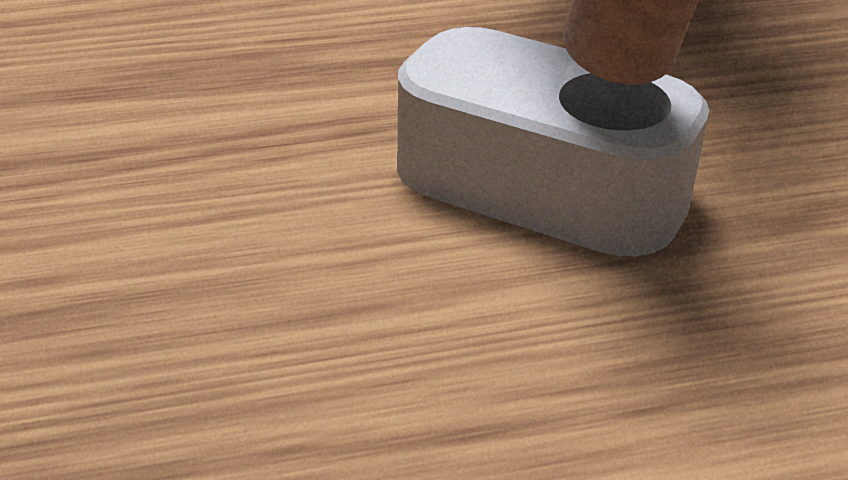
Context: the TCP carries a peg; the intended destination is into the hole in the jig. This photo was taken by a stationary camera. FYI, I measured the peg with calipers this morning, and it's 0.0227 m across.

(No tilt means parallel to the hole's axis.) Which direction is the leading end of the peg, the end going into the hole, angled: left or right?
left
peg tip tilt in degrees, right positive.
-8
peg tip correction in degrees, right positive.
8
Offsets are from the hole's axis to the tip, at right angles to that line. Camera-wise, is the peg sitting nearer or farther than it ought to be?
nearer
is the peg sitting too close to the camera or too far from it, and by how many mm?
too close to the camera, 1.0 mm
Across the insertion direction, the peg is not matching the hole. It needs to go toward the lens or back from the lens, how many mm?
Back from the lens, 1.0 mm.
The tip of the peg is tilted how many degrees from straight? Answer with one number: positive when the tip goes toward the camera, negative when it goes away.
-11°
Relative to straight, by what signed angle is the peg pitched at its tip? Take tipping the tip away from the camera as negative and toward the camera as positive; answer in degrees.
-11°
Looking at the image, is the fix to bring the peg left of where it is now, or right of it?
The fix is to bring it right.
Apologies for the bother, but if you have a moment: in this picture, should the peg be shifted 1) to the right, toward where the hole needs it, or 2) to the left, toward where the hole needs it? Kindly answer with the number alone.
1
